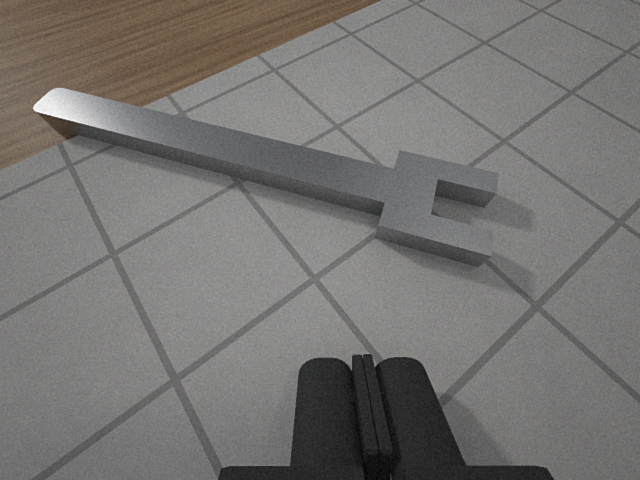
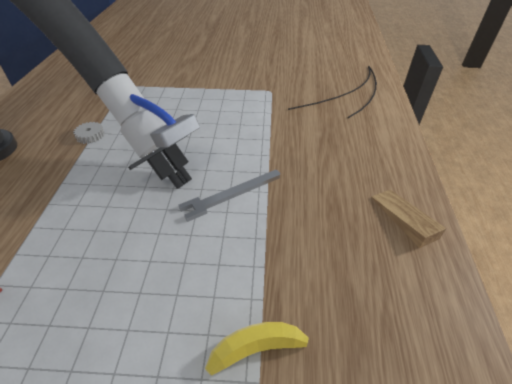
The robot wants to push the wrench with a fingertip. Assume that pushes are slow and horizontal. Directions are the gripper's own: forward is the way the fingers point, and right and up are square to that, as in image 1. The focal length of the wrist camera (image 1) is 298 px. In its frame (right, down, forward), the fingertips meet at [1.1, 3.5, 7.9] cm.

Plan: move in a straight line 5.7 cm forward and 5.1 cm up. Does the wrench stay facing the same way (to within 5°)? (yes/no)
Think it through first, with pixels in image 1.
The push goes from [361, 371] to [348, 152].
In image 1, it goes mostly up.
The center of mass is at [264, 161].
The push's line passes right of the center of mass.
Pushing up, right of the center of mass, turns it counterclockwise.
Answer: no
